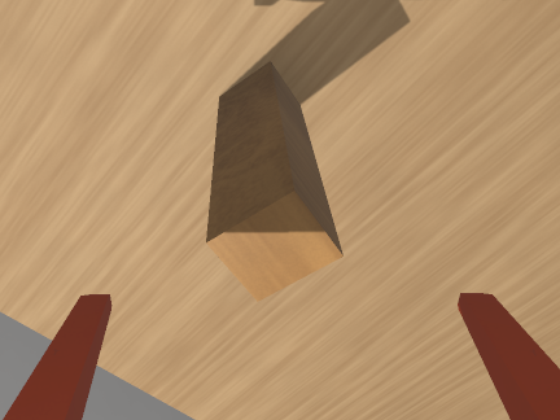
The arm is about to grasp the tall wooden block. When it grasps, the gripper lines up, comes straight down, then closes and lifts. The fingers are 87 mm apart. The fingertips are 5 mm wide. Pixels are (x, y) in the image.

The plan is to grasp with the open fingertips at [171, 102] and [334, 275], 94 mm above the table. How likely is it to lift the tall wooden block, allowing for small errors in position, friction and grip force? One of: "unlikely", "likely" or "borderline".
likely
